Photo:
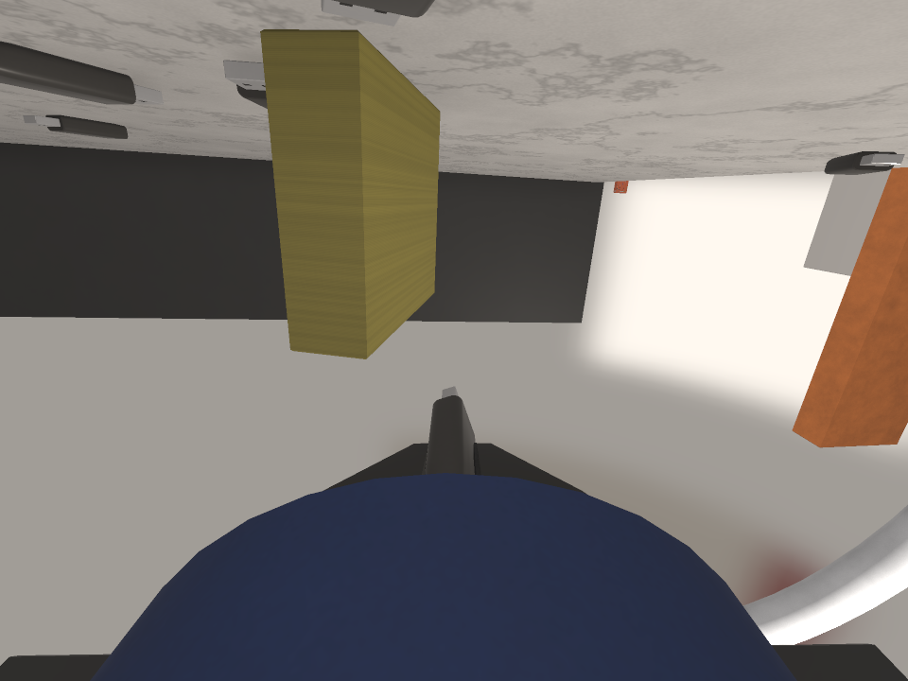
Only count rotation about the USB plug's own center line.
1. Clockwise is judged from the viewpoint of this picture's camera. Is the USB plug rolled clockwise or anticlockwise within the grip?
Anticlockwise
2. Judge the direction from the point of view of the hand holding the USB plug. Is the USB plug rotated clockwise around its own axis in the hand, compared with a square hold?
No
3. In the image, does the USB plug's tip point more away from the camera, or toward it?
Away
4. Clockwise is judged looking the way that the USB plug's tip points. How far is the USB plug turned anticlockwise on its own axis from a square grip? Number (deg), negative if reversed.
17.8
